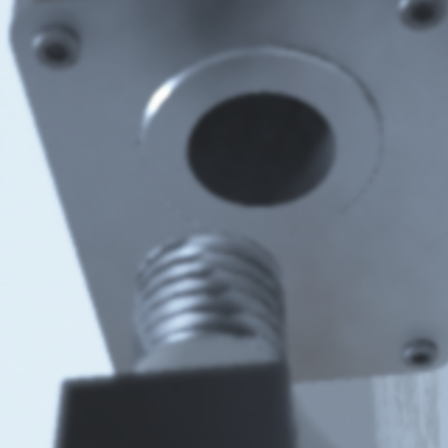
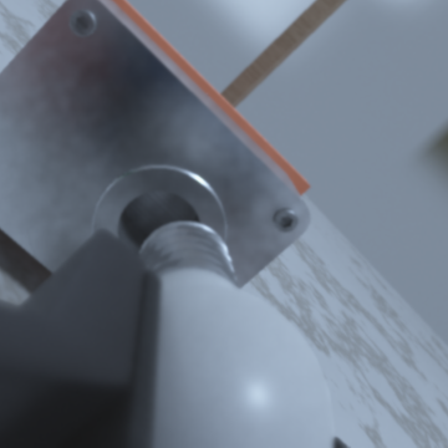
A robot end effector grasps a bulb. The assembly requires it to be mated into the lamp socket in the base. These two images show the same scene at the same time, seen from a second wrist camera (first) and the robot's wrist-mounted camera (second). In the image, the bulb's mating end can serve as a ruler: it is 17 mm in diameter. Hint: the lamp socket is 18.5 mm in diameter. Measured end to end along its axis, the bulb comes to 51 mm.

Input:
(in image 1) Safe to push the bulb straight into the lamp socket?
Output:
Not yet. Tilt the bulb's tail end 5 degrees farther from the camera, pivoting on its leading end. Move the bulb 6.3 mm right. Then slide it straight in.

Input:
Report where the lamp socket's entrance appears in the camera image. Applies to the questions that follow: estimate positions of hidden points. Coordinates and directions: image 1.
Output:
[261, 152]

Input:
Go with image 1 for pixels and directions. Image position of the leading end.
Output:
[209, 283]

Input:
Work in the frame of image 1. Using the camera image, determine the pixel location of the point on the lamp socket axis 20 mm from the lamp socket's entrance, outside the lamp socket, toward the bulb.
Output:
[265, 273]

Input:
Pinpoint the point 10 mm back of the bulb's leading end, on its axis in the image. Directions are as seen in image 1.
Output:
[209, 347]

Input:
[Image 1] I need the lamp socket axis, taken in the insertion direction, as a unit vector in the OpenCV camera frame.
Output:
[0.00, -0.83, 0.56]

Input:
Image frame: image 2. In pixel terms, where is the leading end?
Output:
[183, 260]

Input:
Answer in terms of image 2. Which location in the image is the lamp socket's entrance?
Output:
[159, 230]

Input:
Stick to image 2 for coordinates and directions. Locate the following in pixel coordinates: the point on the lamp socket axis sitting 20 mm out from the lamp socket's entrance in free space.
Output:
[155, 274]

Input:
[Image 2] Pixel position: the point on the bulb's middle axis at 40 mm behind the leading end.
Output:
[203, 441]

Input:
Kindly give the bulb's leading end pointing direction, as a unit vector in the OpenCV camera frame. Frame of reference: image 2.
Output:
[-0.04, -0.32, 0.95]

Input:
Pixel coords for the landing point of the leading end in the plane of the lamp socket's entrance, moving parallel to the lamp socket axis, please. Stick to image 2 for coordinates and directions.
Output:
[182, 215]

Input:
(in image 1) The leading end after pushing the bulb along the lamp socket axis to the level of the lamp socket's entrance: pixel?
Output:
[210, 150]
